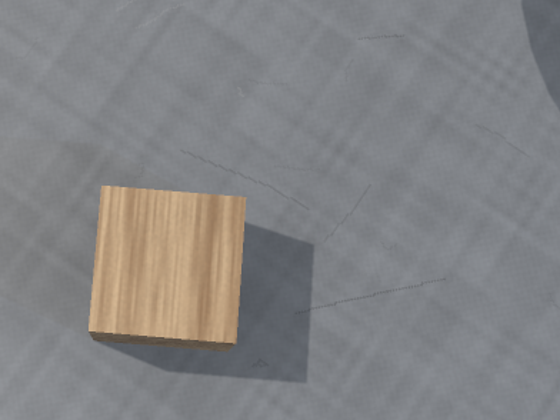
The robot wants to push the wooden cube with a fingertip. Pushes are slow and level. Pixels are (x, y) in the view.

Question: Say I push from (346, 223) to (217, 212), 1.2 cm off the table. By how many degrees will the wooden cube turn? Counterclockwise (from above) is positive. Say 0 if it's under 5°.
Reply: 42
